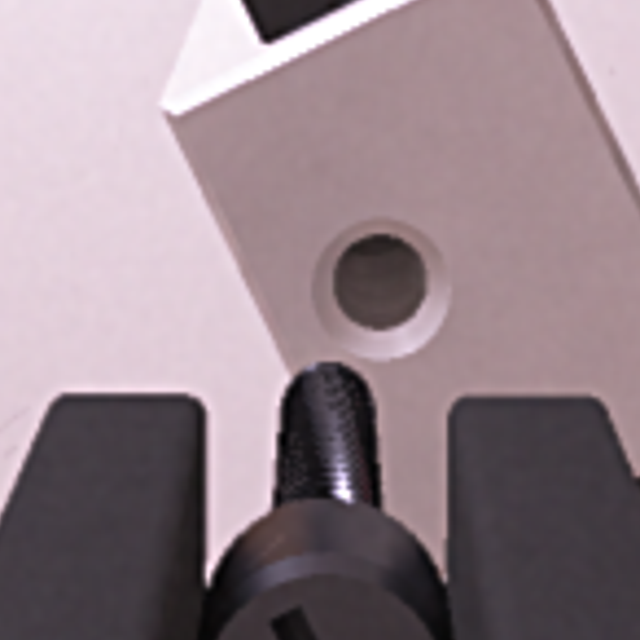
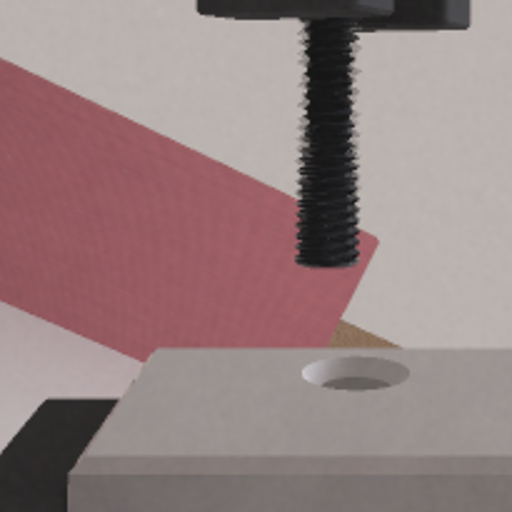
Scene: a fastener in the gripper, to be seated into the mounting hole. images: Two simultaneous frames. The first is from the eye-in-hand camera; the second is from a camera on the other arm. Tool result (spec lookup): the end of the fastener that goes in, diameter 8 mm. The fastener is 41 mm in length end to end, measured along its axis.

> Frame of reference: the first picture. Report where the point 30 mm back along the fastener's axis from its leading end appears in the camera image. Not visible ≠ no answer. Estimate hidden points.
[326, 597]
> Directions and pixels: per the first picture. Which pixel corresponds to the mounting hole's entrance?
[381, 289]
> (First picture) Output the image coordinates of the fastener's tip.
[327, 408]
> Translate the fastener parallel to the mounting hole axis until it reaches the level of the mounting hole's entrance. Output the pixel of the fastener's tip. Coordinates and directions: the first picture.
[326, 359]
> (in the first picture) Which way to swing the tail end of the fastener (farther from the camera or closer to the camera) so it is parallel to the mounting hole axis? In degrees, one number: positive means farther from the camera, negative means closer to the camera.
0
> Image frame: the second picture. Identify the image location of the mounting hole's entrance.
[355, 372]
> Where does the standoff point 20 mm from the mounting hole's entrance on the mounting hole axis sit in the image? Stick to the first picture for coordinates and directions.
[393, 375]
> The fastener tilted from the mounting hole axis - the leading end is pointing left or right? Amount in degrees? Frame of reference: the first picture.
right, 1 degree
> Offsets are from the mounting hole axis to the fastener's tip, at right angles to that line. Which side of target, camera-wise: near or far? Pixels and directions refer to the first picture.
Far.
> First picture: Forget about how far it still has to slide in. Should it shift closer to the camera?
Yes
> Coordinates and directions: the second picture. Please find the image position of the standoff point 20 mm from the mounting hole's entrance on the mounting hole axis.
[355, 192]
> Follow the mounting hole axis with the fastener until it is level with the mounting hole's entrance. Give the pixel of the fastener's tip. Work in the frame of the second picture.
[327, 354]
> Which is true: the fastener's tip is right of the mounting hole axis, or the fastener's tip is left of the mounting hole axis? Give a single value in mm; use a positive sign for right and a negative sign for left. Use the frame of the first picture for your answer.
-5.3
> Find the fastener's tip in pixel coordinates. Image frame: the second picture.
[327, 263]
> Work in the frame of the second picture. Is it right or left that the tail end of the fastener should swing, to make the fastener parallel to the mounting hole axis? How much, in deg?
left, 1 degree
